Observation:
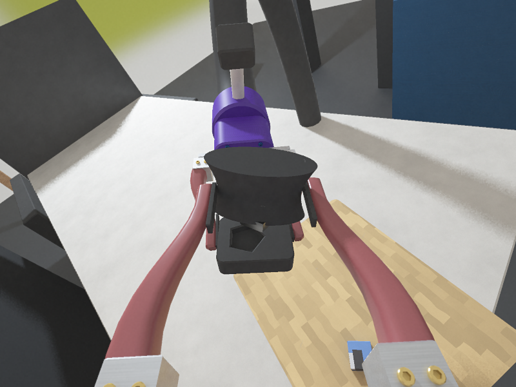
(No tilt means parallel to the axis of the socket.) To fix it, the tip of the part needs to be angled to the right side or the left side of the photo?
It needs to be angled to the right side.
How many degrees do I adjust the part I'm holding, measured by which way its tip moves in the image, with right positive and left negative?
3°
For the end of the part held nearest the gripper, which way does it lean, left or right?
right
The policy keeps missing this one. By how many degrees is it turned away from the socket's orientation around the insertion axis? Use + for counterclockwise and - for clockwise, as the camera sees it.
-8°
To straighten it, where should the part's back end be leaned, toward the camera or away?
It should be leaned away from the camera.
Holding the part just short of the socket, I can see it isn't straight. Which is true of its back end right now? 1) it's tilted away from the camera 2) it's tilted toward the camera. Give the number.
2
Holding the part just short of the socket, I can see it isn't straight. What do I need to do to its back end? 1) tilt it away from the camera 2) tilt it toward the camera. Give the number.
1
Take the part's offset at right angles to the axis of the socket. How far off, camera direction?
6.0 mm too close to the camera.
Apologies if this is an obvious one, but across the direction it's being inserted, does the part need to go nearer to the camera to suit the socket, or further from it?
further
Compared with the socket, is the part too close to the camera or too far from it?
Too close
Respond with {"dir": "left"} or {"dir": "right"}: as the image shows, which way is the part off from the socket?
{"dir": "right"}
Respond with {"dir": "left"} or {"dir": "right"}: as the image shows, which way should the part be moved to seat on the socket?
{"dir": "left"}
